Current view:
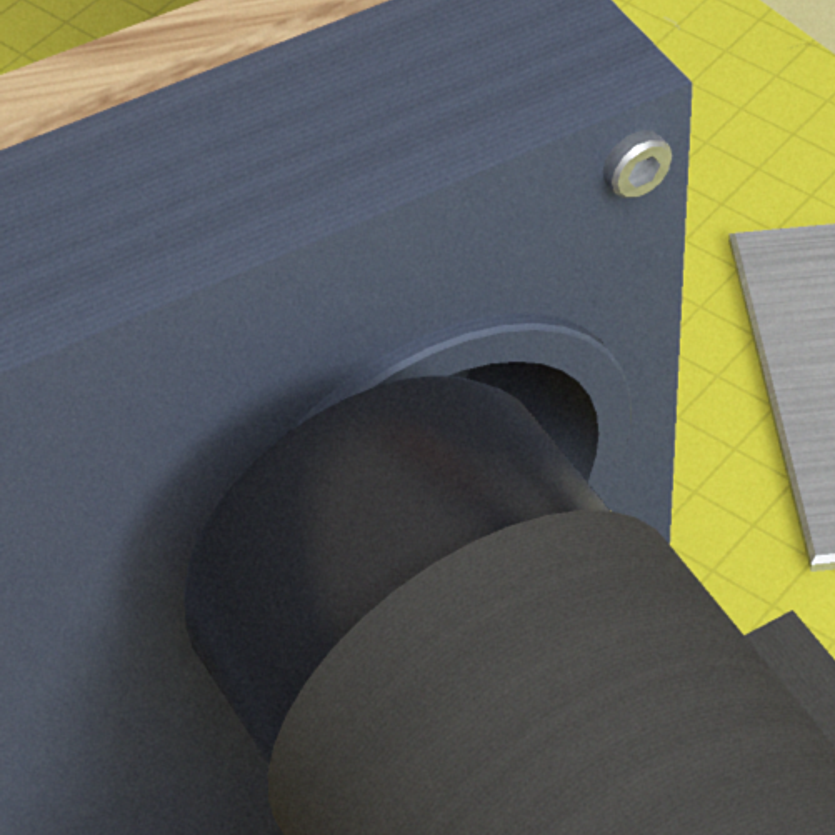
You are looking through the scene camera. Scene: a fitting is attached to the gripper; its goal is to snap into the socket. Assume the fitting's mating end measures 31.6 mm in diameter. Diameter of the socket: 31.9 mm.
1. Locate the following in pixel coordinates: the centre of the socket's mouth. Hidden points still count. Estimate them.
(437, 510)
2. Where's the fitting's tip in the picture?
(360, 525)
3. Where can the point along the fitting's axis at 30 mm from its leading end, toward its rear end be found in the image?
(563, 802)
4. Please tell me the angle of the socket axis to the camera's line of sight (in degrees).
55.8°
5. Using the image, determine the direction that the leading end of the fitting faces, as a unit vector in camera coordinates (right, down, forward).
[-0.55, -0.62, 0.56]
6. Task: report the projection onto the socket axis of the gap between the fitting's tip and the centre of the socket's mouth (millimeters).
6.8 mm
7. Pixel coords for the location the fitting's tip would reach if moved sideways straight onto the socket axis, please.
(479, 564)
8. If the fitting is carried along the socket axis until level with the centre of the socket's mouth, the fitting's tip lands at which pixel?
(318, 469)
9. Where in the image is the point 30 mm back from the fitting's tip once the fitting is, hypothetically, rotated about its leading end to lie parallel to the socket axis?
(565, 801)
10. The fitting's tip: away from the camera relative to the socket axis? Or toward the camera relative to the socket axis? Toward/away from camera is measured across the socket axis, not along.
toward
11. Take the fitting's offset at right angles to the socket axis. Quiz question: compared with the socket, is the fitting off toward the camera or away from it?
Toward it
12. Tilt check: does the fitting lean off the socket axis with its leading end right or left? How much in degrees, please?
right, 0.3°
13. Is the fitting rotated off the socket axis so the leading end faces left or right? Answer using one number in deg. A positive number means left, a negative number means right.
-0.3
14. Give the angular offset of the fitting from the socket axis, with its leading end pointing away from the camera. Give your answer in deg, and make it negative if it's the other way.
0.2
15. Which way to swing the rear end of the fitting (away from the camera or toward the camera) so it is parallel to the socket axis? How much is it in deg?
away, 0.2°
